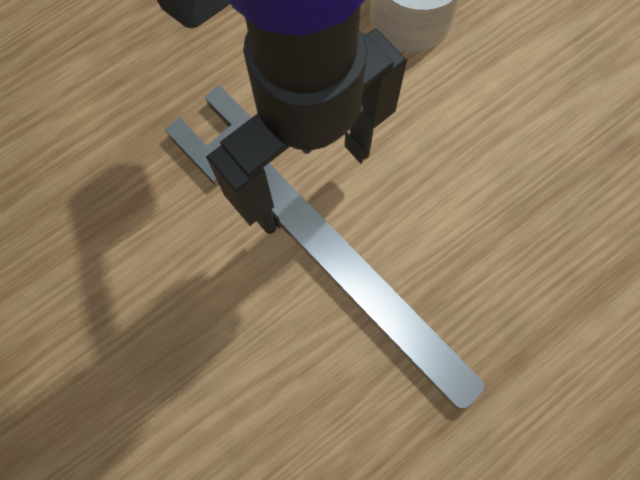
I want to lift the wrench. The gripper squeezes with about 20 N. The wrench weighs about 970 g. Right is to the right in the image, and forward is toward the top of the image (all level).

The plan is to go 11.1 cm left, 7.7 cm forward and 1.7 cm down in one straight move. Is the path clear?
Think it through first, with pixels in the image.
Path of the gripper's tip: (313, 186) to (167, 98)
Height above the table: 3.9 cm to 2.2 cm
Nothing is in the way.
Answer: Yes.
